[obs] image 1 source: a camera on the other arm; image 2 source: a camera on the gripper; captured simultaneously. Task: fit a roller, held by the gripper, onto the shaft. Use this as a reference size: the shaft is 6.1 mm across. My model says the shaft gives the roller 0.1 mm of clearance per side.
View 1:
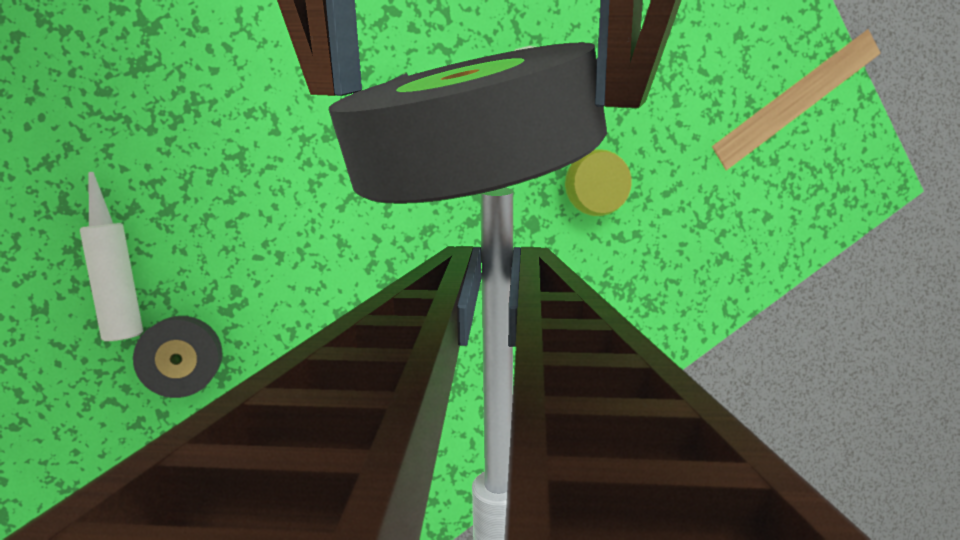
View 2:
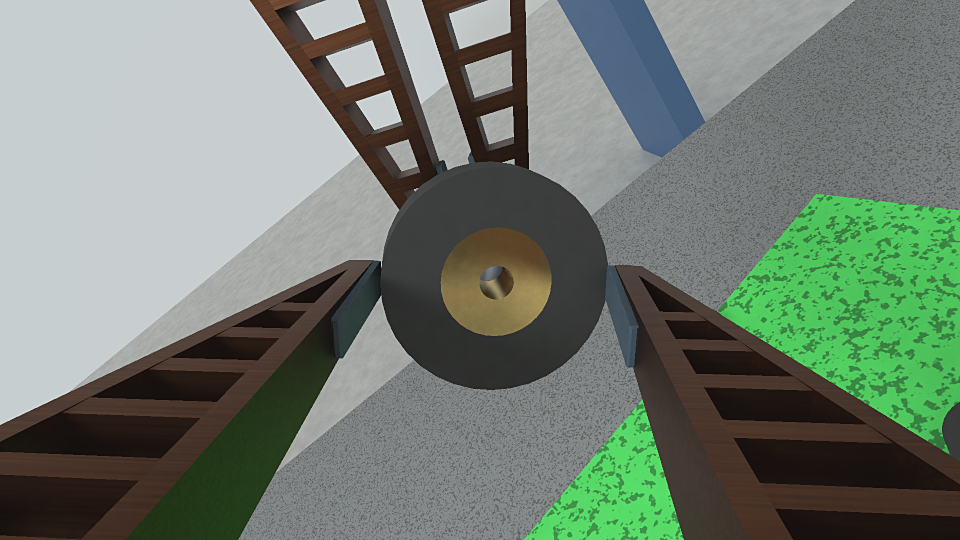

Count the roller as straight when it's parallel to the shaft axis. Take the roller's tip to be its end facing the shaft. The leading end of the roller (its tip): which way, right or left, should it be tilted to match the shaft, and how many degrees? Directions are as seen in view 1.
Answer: Left, 12°

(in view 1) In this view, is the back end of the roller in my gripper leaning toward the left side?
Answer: Yes

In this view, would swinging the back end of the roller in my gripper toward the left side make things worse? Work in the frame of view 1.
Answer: Yes

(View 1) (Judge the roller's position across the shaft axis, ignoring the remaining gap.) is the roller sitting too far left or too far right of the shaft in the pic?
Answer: too far left

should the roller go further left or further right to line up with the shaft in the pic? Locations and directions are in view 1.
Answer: further right

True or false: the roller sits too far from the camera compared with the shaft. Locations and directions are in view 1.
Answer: False

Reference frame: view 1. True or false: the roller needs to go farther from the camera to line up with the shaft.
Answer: True

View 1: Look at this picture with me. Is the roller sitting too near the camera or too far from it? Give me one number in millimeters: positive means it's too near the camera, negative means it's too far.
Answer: +8.3 mm
